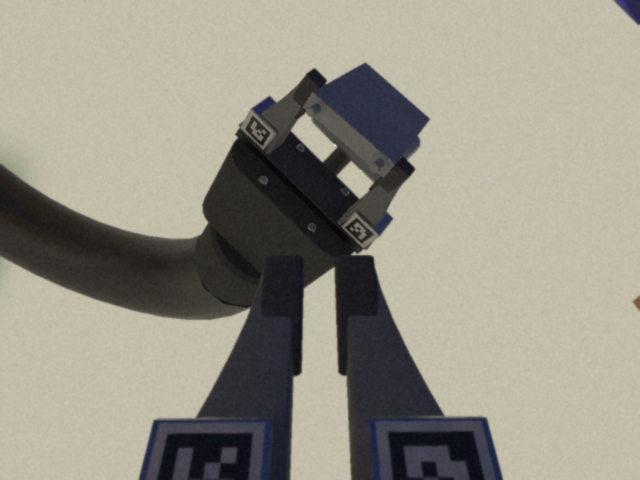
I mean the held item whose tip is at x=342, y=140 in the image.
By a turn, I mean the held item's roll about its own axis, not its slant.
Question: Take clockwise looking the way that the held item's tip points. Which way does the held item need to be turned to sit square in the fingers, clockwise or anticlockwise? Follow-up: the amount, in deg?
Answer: Anticlockwise, 4.2 degrees

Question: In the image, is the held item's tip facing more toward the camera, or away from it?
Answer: Toward

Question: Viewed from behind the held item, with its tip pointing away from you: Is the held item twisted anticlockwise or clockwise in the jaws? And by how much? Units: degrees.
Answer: Clockwise, 4.2 degrees
